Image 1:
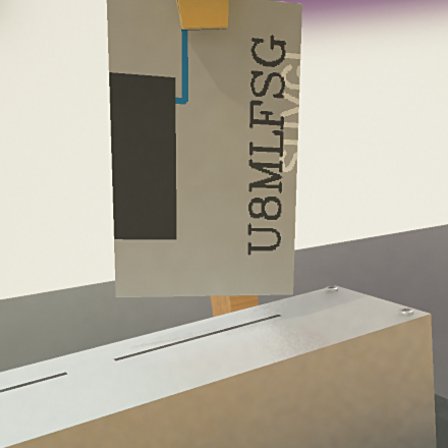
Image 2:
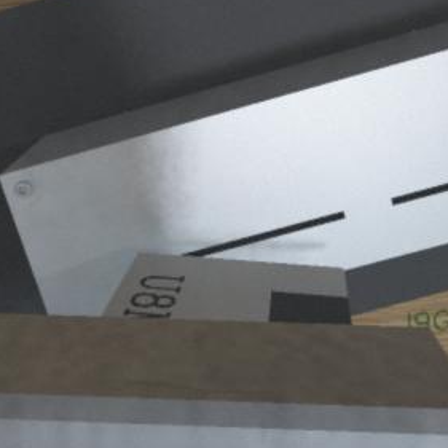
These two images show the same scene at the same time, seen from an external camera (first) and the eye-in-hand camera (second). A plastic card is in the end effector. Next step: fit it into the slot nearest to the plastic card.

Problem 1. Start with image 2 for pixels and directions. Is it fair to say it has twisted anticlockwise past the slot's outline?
No
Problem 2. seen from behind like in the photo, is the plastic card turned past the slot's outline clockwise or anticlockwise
clockwise
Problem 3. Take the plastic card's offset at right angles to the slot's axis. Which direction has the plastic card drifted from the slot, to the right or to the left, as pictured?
It has drifted to the left.
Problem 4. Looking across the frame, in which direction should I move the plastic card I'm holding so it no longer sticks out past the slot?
To the right.
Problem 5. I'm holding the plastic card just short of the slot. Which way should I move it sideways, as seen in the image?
Right.
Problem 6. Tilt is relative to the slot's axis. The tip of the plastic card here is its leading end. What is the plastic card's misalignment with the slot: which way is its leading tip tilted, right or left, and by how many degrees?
Right, 9 degrees
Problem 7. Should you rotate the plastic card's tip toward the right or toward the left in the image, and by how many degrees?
Toward the left, 9°
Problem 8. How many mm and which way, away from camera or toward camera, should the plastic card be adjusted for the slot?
1 mm toward the camera.
